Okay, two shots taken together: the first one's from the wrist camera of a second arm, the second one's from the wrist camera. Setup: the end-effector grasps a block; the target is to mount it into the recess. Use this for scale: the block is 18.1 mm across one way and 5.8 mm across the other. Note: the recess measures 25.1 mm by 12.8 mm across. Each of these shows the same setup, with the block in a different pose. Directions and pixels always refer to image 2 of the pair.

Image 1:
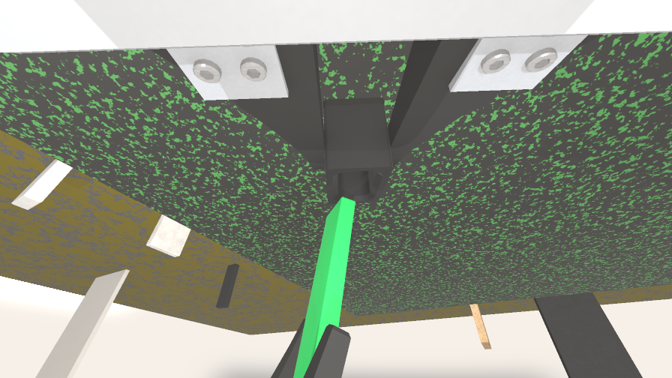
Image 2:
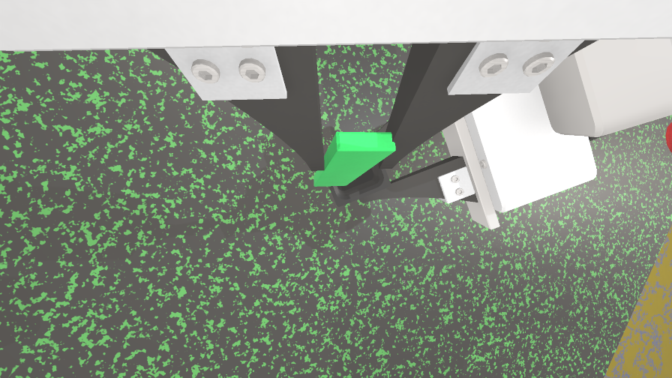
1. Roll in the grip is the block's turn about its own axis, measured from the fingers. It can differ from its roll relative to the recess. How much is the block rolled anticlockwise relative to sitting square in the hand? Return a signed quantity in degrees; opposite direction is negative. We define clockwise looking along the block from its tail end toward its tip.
1.4
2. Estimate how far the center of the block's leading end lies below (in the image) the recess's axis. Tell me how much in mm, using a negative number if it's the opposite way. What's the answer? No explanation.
0.5
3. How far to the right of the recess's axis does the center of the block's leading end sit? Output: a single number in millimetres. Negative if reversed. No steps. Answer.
-15.8
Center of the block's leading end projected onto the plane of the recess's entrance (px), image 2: (329, 180)
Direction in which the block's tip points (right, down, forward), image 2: [-0.18, 0.14, 0.97]

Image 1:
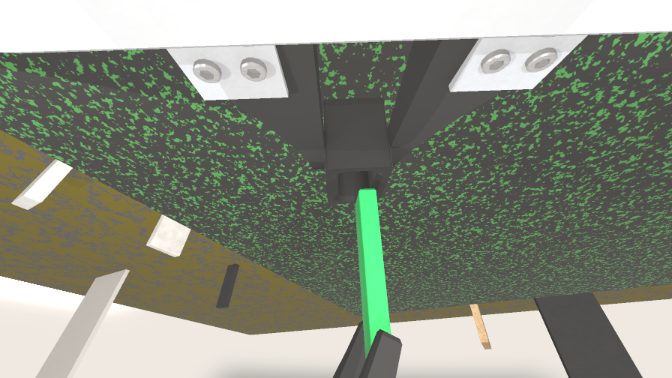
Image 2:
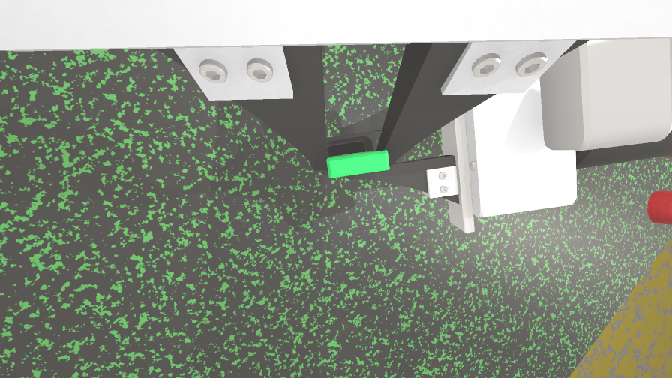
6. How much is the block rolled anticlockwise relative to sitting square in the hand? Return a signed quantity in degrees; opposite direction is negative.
6.6
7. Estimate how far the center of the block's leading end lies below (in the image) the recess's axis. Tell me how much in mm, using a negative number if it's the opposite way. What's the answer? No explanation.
3.6
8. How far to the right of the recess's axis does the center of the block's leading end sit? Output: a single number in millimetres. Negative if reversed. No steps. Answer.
-2.1
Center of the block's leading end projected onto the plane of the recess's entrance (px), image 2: (344, 159)
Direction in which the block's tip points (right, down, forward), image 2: [-0.02, -0.13, 0.99]

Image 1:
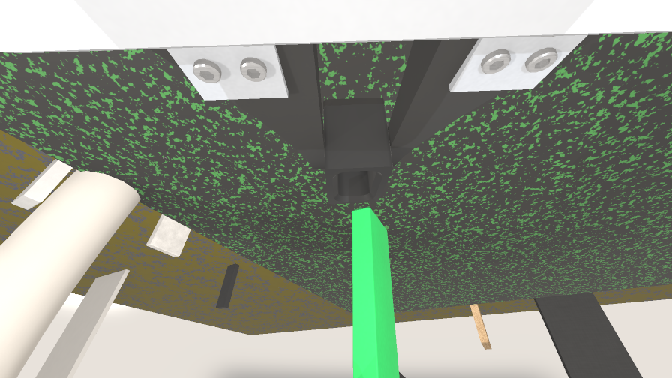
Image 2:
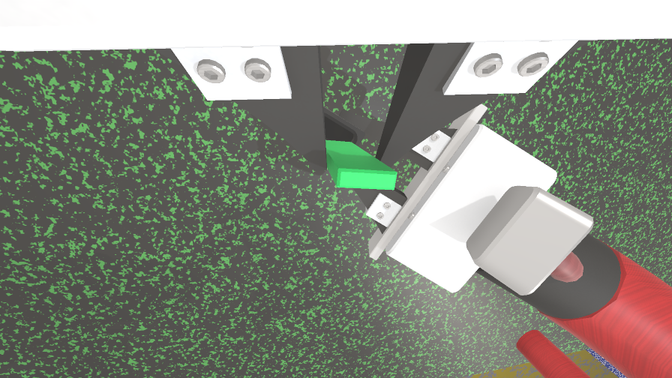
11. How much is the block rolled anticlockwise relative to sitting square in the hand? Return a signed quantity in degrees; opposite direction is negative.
-6.8
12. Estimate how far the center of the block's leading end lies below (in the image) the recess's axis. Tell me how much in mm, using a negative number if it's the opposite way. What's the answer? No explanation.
5.5
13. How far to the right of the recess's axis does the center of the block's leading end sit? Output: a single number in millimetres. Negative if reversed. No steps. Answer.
1.9
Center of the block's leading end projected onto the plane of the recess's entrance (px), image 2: (336, 143)
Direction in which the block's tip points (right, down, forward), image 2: [-0.15, -0.31, 0.94]

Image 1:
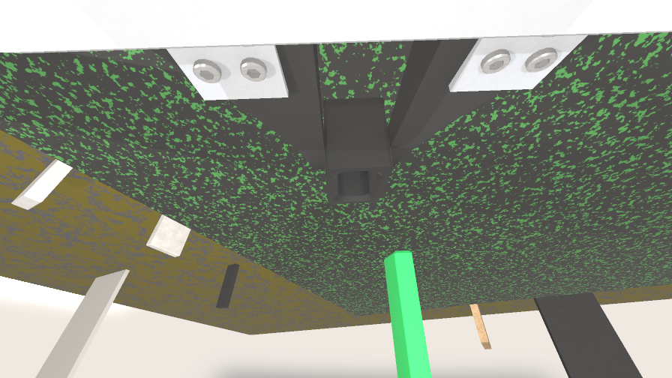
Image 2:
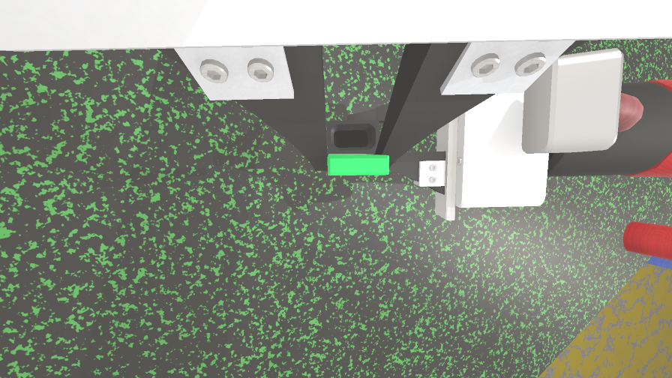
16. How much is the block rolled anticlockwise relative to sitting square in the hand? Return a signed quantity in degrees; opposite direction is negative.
-1.0
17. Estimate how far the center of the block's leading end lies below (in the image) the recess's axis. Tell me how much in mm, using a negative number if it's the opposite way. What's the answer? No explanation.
13.5
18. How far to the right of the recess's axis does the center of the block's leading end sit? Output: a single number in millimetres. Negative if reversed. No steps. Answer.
-6.7
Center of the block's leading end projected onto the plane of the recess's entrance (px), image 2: (342, 158)
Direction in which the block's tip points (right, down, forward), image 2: [-0.02, -0.14, 0.99]
